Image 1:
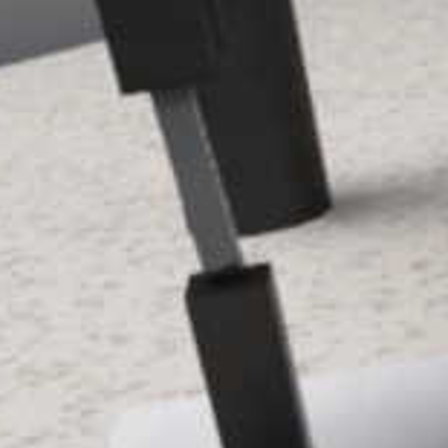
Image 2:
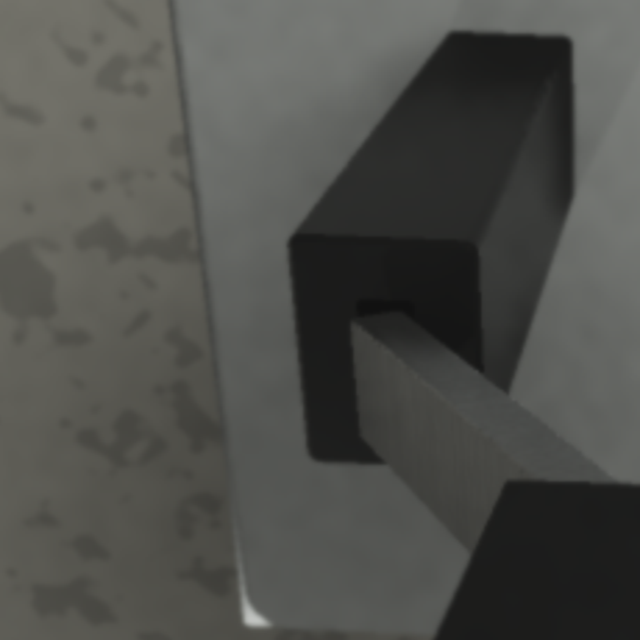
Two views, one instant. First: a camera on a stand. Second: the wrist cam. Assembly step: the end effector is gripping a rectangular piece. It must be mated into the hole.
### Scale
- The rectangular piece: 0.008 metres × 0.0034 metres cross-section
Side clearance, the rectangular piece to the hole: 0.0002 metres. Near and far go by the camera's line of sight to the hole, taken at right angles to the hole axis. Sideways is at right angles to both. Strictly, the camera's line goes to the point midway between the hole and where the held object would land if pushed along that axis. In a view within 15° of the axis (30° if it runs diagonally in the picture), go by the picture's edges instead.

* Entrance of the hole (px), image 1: (227, 278)
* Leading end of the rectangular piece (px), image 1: (224, 268)
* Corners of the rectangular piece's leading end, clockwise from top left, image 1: (203, 273), (242, 261), (245, 263), (207, 275)
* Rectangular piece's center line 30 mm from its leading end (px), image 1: (182, 128)
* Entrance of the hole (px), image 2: (388, 358)
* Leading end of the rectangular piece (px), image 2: (380, 373)
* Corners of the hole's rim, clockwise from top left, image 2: (355, 298), (414, 301), (420, 415), (364, 413)
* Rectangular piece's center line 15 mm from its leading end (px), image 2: (464, 451)
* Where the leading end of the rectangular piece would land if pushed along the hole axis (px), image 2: (388, 357)
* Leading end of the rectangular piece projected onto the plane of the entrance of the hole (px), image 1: (227, 278)
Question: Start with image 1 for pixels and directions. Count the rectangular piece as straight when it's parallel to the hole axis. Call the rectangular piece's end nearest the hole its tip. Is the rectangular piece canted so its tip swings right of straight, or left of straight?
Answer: Right
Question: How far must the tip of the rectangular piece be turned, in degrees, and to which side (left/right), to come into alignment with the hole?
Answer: 3.1 degrees, left
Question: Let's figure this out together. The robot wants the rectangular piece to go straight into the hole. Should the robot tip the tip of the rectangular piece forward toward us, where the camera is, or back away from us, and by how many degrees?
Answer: Back away from us, 32.5 degrees.
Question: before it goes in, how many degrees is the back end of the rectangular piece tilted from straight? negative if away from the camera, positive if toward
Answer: -32.5°
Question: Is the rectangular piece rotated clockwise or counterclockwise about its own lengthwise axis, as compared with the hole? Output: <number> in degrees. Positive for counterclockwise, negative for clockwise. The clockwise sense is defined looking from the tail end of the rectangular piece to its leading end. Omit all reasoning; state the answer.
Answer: 0.4
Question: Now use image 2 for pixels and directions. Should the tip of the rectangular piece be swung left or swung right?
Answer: It should be swung right.
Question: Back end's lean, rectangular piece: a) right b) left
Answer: a
